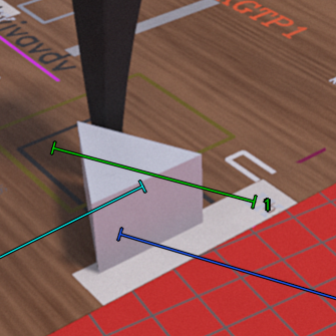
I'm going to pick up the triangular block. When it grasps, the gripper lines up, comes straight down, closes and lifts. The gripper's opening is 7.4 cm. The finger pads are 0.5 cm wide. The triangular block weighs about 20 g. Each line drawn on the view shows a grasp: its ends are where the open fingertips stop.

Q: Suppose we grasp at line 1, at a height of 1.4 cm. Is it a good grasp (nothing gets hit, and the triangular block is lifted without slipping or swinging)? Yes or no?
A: Yes
